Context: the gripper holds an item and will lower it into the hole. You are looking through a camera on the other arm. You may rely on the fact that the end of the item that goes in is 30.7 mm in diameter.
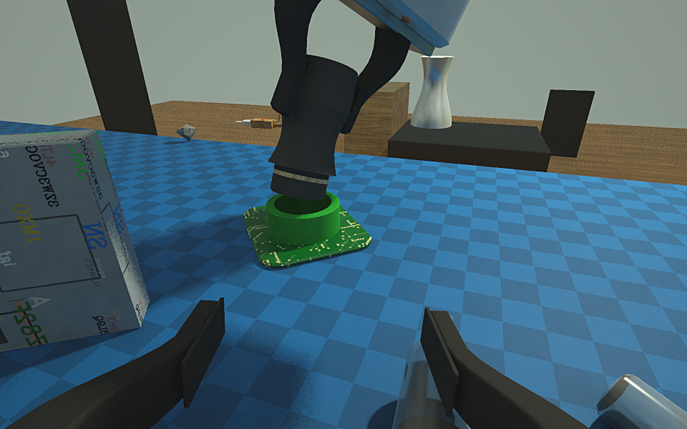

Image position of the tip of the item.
[297, 194]
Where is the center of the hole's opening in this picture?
[302, 201]
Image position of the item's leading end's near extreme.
[299, 198]
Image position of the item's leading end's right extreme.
[322, 199]
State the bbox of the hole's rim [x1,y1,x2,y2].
[274, 191, 331, 214]
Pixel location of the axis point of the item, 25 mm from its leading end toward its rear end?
[306, 150]
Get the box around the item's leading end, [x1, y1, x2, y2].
[271, 188, 322, 201]
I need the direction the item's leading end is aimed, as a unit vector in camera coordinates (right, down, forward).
[-0.21, 0.97, 0.15]
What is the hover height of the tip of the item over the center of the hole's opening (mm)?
5.5
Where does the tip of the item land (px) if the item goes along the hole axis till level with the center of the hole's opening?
[297, 203]
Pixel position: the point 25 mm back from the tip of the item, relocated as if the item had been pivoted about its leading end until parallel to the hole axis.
[294, 151]
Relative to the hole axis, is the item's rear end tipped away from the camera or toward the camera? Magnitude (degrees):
16 degrees away
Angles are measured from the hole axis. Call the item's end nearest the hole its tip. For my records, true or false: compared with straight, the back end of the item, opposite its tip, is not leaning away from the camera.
False
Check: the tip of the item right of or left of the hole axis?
Left
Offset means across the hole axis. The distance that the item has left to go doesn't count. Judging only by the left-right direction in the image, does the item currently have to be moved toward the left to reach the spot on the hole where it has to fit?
No
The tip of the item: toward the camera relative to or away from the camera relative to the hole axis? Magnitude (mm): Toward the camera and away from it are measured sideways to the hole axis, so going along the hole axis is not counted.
2.1 mm toward
